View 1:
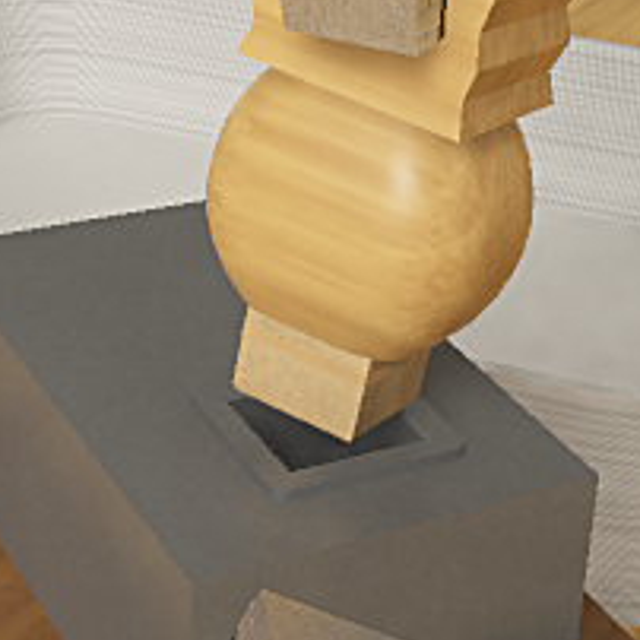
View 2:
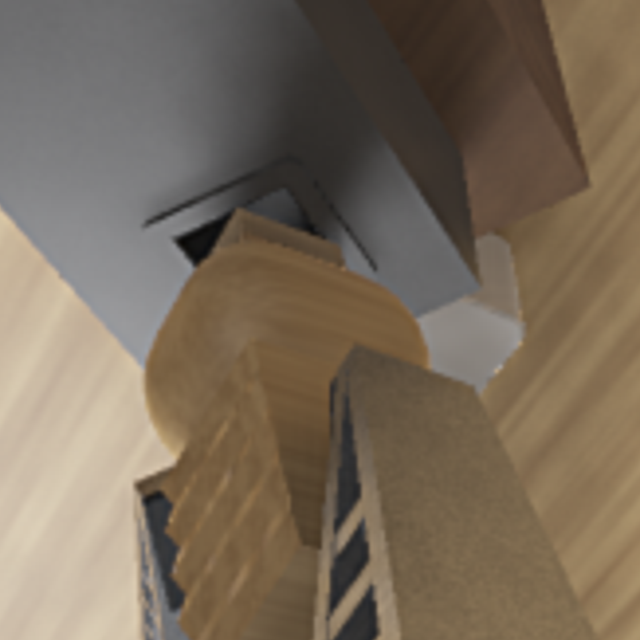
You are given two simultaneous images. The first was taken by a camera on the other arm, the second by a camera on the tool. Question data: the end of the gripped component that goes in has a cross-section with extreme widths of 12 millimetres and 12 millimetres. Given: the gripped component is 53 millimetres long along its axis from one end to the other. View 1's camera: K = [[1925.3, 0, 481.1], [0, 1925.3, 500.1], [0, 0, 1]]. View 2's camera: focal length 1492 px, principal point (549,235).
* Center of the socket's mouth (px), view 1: (325,416)
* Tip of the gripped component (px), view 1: (326,395)
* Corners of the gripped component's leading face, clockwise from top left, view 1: (236,389), (304,353), (412,402), (349,441)
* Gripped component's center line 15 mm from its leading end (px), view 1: (362,238)
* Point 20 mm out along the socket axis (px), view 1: (334,207)
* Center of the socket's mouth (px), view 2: (263,257)
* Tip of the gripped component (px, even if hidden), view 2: (262,268)
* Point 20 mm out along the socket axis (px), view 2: (257,383)
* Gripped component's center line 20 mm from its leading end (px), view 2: (291,383)
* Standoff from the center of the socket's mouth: 2.0 mm
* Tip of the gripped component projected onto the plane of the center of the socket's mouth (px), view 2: (262,256)
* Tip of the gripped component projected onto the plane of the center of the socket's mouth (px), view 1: (325,415)
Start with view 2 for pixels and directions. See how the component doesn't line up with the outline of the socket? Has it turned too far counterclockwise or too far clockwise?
counterclockwise
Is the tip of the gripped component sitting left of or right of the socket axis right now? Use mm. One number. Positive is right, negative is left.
0.0
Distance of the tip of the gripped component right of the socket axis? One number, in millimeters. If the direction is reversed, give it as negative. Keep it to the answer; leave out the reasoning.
0.0
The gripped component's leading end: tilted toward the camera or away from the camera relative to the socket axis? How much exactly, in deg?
5 degrees away
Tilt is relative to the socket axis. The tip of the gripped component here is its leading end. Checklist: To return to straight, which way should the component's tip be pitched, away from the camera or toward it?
The tip should be pitched 5° toward the camera.
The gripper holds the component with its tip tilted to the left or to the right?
The tip is tilted to the left.
